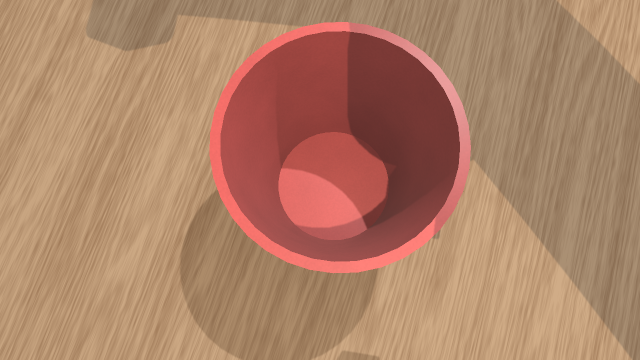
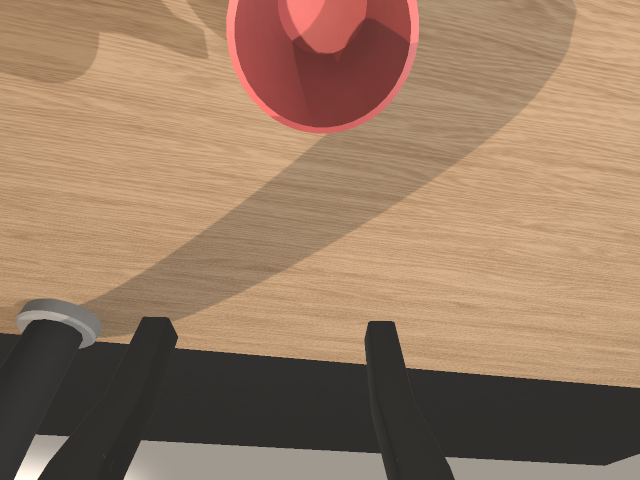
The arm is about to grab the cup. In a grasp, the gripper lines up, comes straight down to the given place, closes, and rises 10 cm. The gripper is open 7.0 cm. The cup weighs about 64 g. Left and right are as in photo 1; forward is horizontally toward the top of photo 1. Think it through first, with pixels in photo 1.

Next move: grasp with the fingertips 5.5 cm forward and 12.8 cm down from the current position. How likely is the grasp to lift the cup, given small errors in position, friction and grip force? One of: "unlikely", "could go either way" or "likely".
Open fingertips: (485, 173) and (500, 5)
Their height above the table: 5.5 cm
Way in: clear.
Between the pads: nothing. They close 0.5 cm to the side of it.
Answer: unlikely
